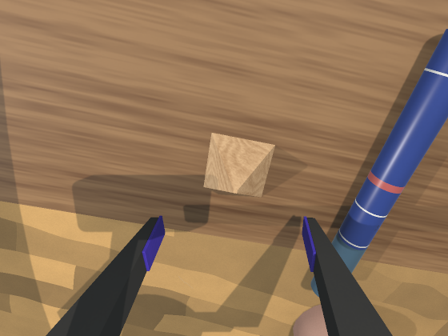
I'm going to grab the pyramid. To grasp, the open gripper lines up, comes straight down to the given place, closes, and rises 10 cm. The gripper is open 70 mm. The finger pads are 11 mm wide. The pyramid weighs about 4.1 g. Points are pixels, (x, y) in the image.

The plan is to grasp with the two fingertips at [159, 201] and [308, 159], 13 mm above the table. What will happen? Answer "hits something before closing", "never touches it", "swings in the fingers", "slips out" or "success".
slips out
